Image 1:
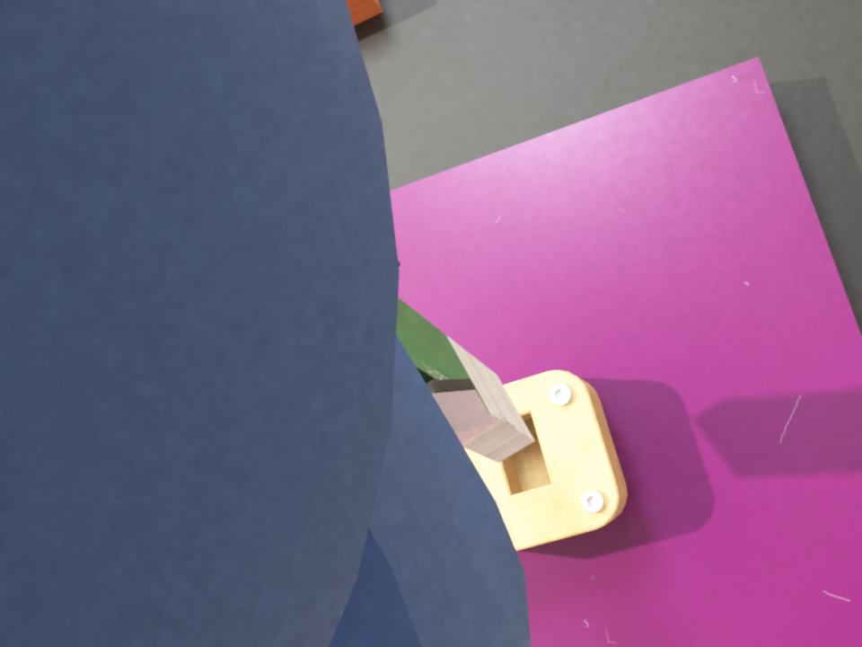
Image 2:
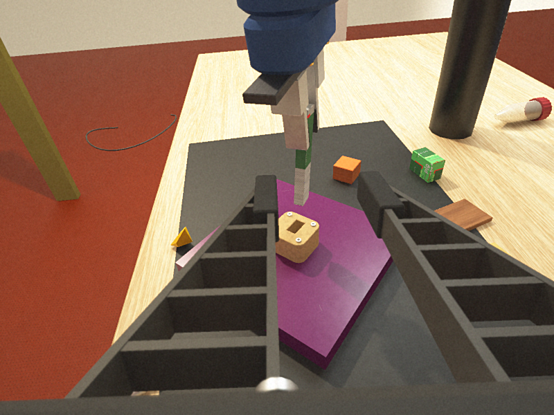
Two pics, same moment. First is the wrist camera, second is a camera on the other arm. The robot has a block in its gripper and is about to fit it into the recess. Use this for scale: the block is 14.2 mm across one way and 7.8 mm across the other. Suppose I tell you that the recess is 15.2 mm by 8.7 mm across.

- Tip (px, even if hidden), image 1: (498, 419)
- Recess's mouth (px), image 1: (520, 453)
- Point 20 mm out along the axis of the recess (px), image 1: (501, 453)
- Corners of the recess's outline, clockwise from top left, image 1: (490, 424), (530, 412), (551, 484), (511, 495)
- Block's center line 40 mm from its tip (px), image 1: (431, 377)
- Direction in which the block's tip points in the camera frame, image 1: [0.31, 0.24, 0.92]
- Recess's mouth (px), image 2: (295, 226)
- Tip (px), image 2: (301, 200)
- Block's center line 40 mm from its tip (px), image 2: (303, 156)
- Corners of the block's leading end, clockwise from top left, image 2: (299, 196), (307, 197), (302, 206), (294, 204)
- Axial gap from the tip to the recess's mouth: 24.6 mm
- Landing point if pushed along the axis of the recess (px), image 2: (301, 223)
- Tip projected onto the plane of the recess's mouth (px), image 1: (522, 423)
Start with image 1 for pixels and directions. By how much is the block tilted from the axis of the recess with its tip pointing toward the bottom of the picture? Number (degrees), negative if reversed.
7
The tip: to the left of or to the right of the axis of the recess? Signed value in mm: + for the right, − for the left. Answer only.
0.5
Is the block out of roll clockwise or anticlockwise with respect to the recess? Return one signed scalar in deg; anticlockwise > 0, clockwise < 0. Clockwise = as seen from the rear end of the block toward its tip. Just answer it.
15
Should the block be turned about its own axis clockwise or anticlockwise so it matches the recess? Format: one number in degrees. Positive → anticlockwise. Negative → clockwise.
-15
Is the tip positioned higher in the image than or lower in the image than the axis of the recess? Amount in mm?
Higher, 6.3 mm
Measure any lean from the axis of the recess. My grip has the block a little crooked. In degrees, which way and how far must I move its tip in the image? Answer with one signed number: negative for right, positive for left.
2°
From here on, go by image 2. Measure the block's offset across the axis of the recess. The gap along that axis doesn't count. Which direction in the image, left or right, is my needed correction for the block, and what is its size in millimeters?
Left, 5.1 mm
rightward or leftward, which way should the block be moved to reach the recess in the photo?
leftward
